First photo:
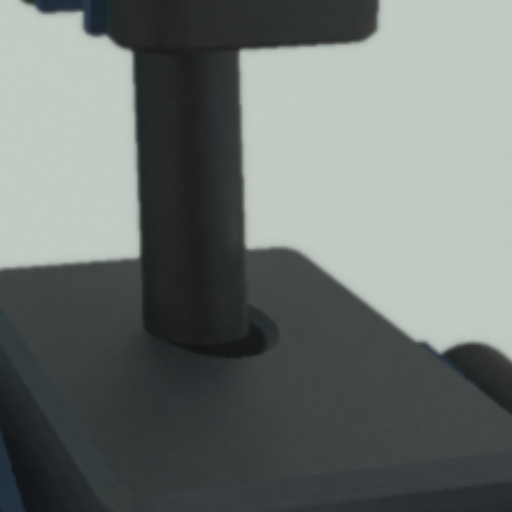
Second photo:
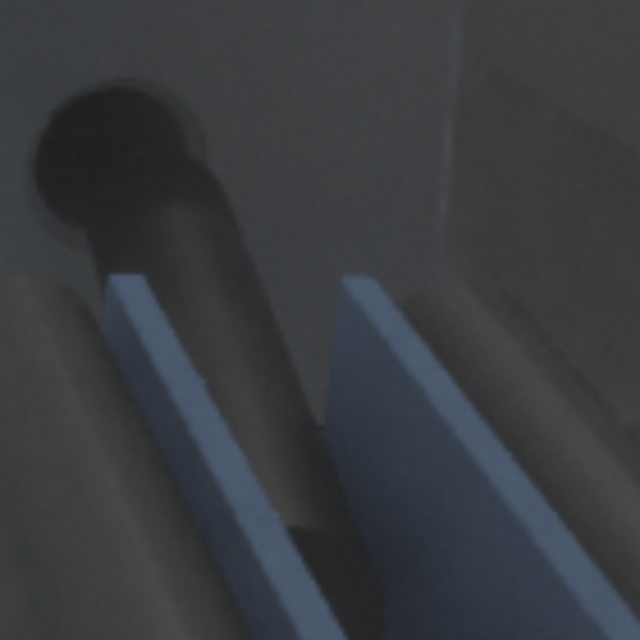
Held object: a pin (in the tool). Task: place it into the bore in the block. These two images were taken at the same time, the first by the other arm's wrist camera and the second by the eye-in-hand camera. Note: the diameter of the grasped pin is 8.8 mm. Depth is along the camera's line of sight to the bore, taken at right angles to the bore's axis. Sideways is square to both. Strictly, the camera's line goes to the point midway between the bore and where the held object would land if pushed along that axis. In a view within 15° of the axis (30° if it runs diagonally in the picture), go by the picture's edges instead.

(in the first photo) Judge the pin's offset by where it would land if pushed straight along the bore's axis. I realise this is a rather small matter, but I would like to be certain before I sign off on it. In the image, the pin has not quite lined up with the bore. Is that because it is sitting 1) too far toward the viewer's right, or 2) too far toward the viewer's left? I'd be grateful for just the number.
2
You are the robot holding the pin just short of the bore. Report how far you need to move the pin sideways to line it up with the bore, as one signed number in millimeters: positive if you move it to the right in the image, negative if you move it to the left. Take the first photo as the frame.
+1 mm
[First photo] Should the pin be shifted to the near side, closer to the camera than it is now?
No
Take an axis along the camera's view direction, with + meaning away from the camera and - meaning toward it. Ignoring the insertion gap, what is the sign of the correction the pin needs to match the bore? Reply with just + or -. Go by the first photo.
+
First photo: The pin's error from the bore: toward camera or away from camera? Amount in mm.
Toward camera, 3 mm.
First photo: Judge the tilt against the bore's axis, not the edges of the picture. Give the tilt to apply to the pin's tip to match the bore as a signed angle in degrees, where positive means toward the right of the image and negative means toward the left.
-8°
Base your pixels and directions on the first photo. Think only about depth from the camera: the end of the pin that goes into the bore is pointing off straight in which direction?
Toward the camera
